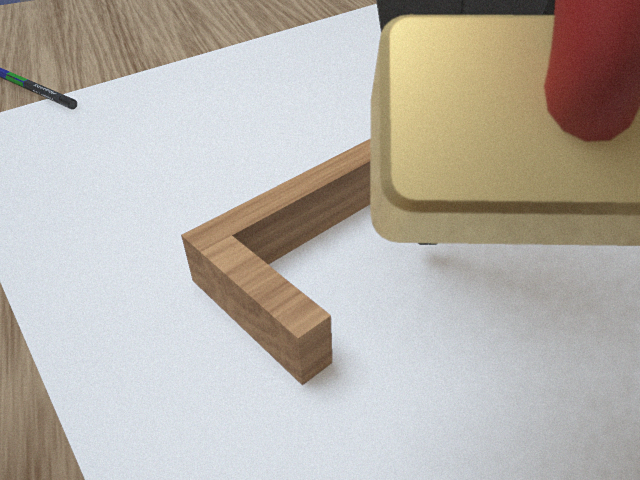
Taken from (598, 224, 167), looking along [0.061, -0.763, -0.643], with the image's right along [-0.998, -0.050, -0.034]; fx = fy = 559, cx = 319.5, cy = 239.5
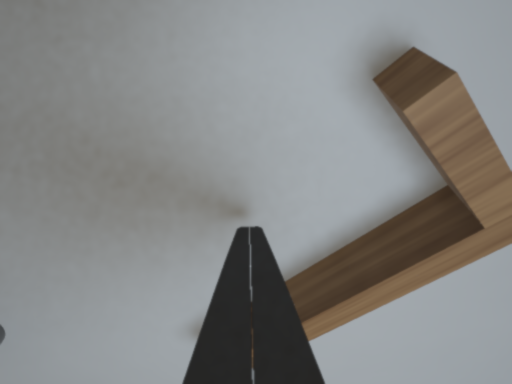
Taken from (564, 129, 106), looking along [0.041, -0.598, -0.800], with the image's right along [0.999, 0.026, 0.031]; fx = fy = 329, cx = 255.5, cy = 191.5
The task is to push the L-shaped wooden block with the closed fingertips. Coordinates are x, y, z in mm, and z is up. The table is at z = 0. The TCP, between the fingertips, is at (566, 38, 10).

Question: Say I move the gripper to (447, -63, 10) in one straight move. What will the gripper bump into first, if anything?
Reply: Nothing
